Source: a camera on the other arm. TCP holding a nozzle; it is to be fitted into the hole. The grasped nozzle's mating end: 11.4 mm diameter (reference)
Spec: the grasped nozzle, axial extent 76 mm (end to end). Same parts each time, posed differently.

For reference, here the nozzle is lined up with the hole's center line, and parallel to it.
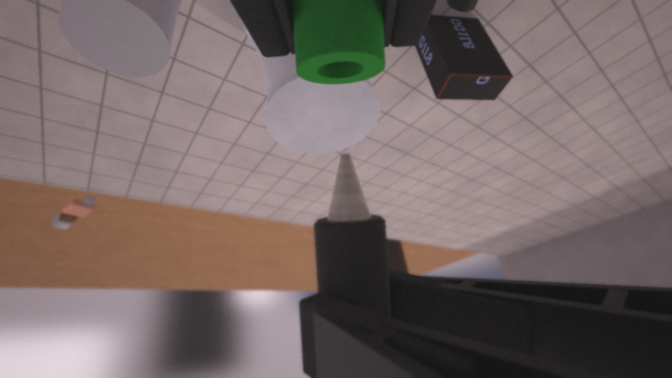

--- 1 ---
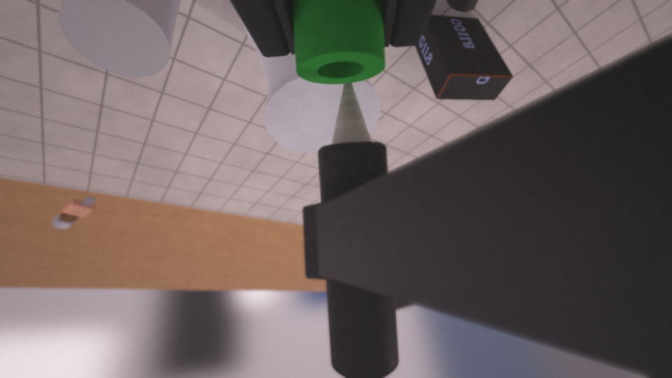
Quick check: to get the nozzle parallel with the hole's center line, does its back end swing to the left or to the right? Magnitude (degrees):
0.2° left

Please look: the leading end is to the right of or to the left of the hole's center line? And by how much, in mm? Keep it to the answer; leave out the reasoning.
2 mm right

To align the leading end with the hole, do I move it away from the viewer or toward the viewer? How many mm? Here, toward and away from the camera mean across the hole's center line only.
4 mm toward
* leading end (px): x=347, y=84
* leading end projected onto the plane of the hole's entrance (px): x=347, y=75

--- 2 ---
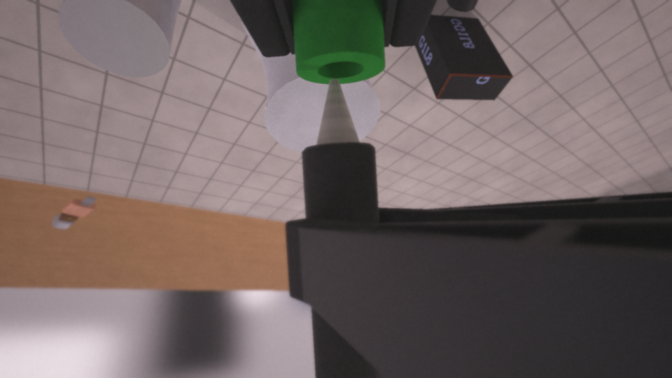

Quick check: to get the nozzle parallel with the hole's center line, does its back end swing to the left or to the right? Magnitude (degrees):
0.0°

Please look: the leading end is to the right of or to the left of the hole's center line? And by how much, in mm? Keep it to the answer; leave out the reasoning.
2 mm left

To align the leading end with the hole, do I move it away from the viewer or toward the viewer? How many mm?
1 mm away
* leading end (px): x=334, y=80
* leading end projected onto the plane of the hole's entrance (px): x=333, y=68

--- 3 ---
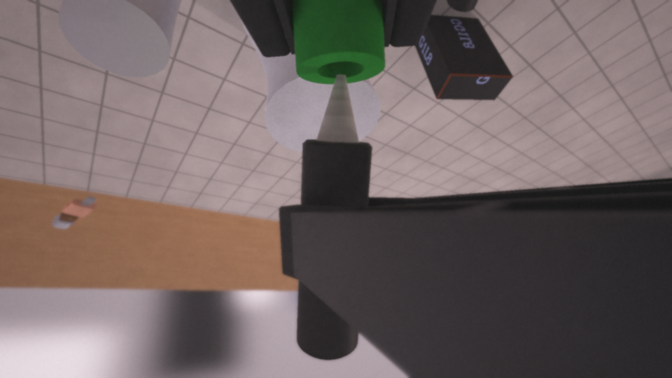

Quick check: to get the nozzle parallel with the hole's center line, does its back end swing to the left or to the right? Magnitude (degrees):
6.6° right

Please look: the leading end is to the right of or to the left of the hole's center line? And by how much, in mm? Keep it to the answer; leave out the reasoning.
0 mm

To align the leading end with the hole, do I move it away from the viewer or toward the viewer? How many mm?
0 mm
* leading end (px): x=341, y=75
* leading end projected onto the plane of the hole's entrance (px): x=340, y=70

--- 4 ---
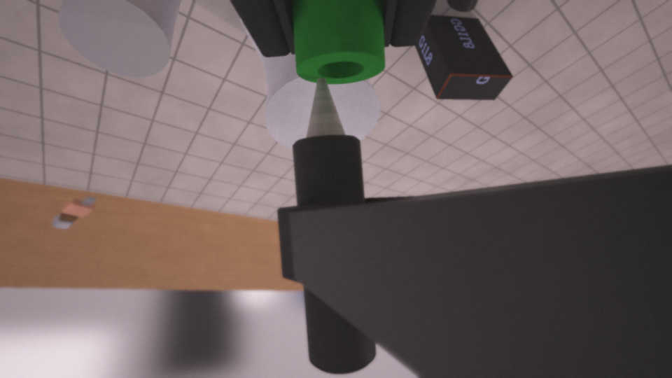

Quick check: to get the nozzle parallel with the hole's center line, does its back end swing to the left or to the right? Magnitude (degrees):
1.0° left

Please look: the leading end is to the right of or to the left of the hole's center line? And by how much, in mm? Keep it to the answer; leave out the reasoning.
5 mm left

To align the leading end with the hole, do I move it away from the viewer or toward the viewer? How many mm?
5 mm toward
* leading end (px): x=321, y=79
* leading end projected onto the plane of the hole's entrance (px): x=321, y=78

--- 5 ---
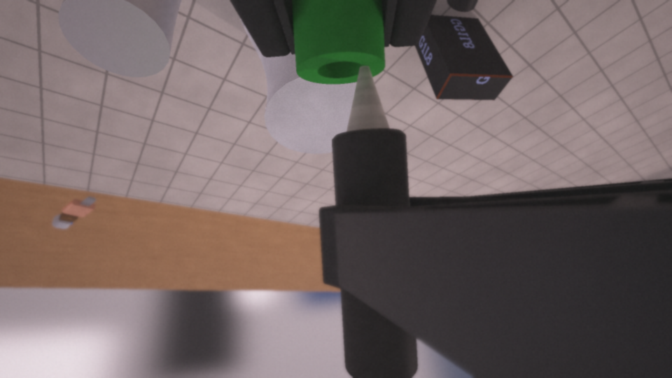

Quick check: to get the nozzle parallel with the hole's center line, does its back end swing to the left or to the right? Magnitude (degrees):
0.0°

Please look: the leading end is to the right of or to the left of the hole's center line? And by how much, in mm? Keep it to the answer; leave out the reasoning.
6 mm right

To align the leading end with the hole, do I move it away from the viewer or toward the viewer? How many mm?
1 mm away
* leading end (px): x=364, y=67
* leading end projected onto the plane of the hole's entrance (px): x=364, y=66

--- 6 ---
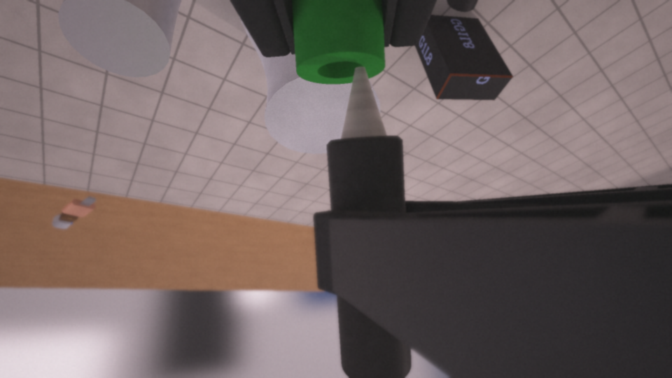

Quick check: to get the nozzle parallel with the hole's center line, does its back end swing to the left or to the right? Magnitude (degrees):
0.0°

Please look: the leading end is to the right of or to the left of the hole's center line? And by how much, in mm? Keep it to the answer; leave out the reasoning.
5 mm right

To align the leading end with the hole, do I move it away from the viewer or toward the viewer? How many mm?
5 mm away
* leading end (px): x=360, y=68
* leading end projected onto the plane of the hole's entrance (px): x=359, y=61

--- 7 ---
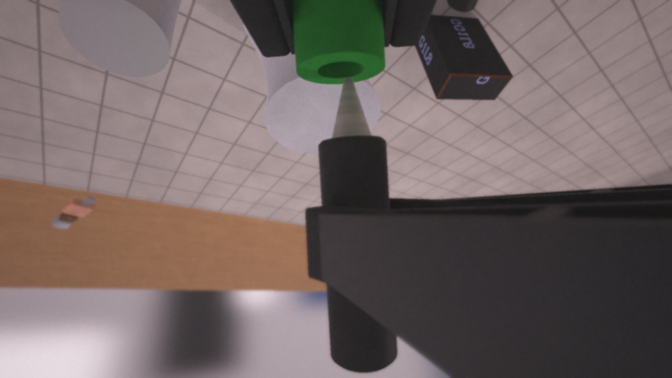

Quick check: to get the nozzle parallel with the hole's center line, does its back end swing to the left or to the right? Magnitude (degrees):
0.0°

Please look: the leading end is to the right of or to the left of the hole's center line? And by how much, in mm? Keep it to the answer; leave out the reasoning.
2 mm right

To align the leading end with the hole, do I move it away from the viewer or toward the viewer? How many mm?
5 mm toward
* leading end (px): x=348, y=78
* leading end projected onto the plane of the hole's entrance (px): x=348, y=76
